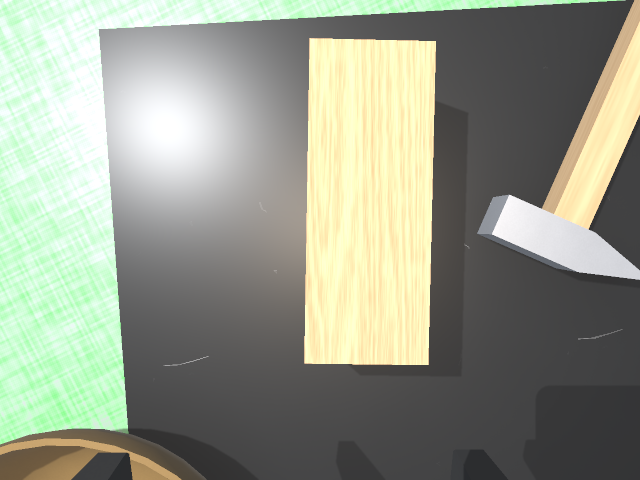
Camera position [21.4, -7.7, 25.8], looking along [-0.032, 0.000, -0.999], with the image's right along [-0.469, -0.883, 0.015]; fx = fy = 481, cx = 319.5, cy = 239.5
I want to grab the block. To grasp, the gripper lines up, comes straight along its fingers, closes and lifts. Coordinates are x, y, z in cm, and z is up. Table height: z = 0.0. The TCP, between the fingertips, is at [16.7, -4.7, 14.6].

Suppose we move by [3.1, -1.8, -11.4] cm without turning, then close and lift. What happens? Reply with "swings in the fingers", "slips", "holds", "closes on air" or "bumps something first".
bumps something first

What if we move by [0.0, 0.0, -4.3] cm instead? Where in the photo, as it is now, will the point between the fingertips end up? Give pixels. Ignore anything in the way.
[297, 399]
